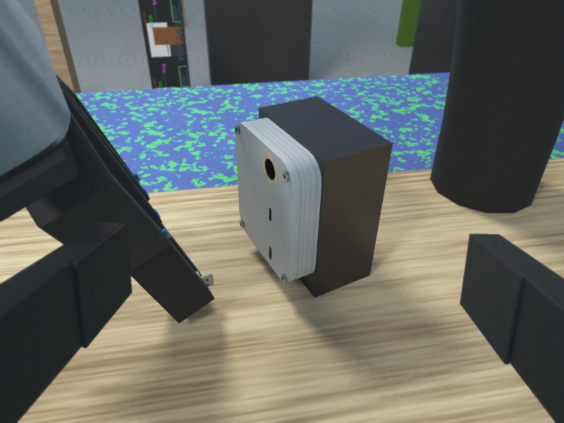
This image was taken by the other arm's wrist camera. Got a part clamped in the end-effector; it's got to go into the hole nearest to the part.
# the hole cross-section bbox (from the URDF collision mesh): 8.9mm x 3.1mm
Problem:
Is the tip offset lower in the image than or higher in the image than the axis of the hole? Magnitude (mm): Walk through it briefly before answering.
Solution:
Tip at (212, 279), hole at (270, 253)
Gap along the axis ≈ 35.0 mm
Pushed straight in, it lands at (270, 258)
Its miss has a component of 5.3 px toward the bottom of the picture
Scale that way ≈ 1.77 px/mm
Offset = 5.3 / 1.77 = 3.0 mm
Final answer: lower, 3.0 mm
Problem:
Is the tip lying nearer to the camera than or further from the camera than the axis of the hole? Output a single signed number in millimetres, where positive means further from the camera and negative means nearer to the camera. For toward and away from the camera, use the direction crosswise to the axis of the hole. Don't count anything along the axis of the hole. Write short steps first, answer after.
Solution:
Tip at (212, 279), hole at (270, 253)
Gap along the axis ≈ 35.0 mm
Pushed straight in, it lands at (270, 258)
Its miss has a component of 1.6 px further from the camera
Scale that way ≈ 0.61 px/mm
Offset = 1.6 / 0.61 = 2.6 mm
Final answer: 2.6
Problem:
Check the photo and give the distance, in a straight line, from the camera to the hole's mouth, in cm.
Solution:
25.2 cm
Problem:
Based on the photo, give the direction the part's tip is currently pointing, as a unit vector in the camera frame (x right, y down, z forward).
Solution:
[0.88, -0.27, 0.39]
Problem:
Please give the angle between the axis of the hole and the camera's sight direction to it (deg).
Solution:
70°
